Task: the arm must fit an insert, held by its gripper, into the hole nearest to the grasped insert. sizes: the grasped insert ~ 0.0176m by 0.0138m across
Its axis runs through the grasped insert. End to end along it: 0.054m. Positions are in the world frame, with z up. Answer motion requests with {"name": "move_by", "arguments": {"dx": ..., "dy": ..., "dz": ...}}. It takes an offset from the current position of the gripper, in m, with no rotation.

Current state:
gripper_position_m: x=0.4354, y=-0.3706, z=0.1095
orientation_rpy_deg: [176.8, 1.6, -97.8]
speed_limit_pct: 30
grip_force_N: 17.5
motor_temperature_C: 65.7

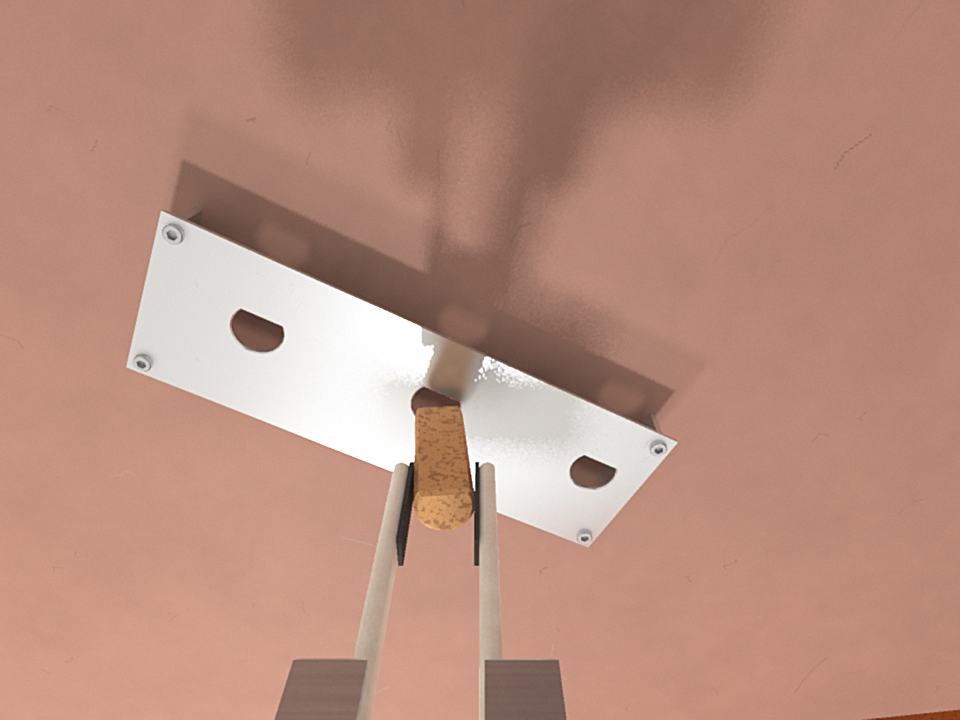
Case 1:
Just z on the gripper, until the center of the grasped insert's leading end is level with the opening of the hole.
{"name": "move_by", "arguments": {"dx": 0.0000, "dy": 0.0000, "dz": -0.0068}}
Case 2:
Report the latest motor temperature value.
65.7 C
